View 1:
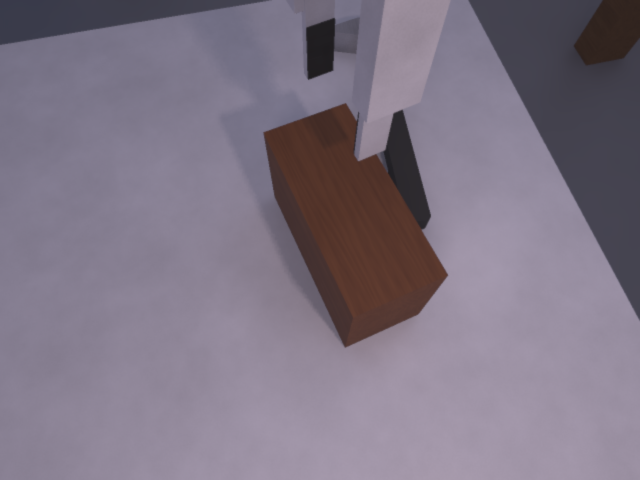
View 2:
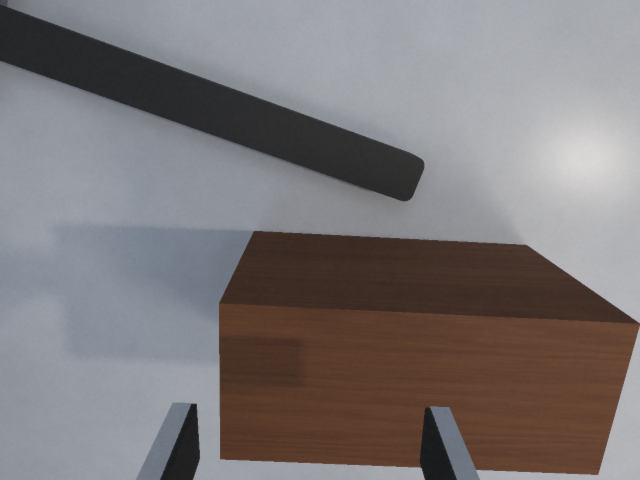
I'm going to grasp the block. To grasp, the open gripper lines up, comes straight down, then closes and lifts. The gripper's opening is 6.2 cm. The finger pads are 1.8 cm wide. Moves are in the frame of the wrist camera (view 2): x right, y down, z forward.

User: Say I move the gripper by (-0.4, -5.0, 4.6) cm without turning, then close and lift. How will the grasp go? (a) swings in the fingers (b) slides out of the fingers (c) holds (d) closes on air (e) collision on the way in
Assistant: d

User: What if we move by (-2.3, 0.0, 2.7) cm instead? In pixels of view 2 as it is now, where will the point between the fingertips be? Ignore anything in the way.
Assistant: (244, 398)

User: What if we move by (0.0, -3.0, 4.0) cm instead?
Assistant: (312, 305)

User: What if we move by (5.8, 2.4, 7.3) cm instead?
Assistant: (448, 418)

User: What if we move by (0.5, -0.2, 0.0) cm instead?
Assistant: (328, 426)

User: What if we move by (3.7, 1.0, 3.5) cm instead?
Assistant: (418, 419)

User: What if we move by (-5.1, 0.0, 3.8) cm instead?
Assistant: (172, 388)
